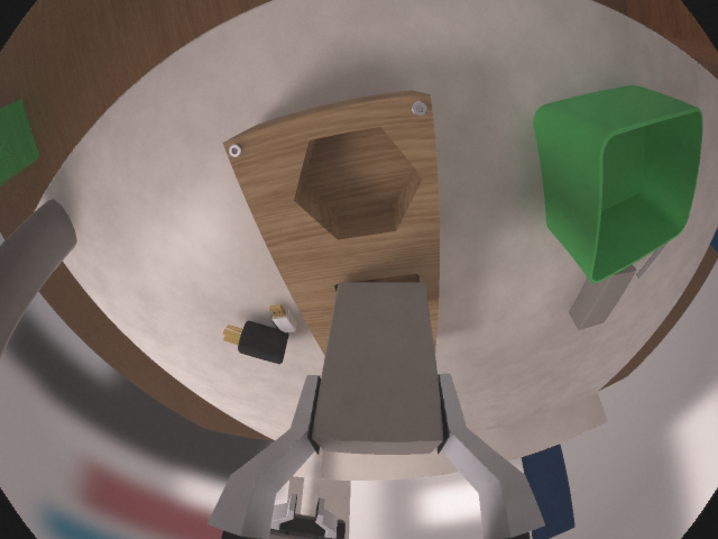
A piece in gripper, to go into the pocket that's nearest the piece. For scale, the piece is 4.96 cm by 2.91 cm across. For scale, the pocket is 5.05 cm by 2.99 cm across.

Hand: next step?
Tilt the piece's rear end 3° right, pivoting on its leading end. Turn it 8° counterclockwise, as seen from its rear end. Move the piece 1.2 mm left and 2.0 mm farther from the camera. Then slide it straight in.
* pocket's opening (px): (379, 296)
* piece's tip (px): (381, 299)
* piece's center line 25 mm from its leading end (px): (381, 333)
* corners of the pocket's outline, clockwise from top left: (333, 284), (419, 273), (420, 306), (344, 315)
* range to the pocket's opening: 16.1 cm
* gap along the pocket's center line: 4.8 mm
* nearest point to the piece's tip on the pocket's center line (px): (379, 302)
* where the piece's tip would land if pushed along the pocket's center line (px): (381, 294)
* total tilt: 3°
